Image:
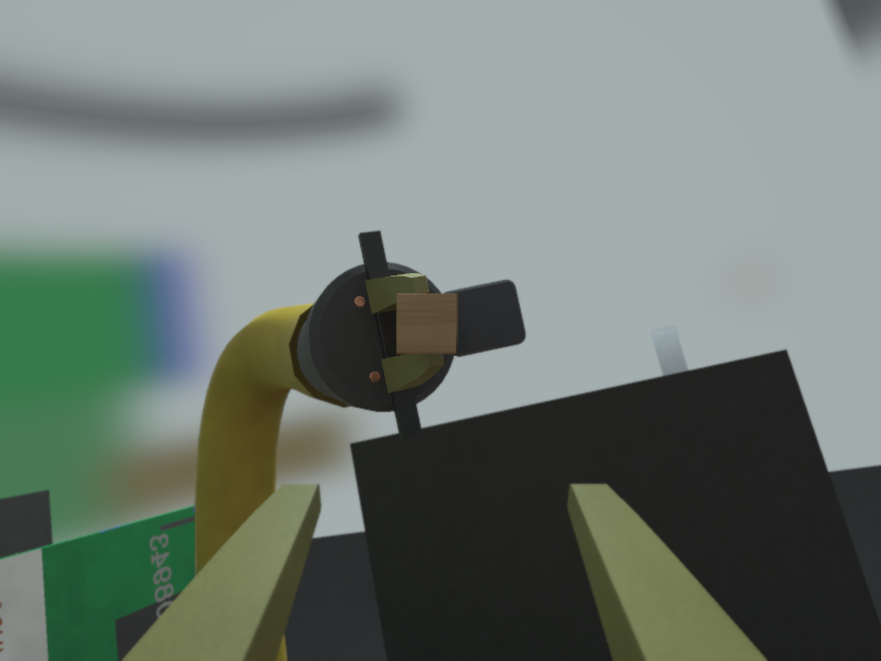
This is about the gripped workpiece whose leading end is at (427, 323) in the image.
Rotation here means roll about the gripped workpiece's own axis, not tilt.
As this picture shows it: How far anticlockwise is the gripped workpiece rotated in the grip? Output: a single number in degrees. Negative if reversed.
-12
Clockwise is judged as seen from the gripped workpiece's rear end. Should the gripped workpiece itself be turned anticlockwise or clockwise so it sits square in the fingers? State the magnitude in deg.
clockwise, 12°
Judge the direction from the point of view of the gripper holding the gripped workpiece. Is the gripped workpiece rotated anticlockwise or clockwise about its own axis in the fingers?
anticlockwise
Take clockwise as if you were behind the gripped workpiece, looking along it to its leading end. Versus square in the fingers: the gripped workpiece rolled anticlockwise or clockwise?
anticlockwise
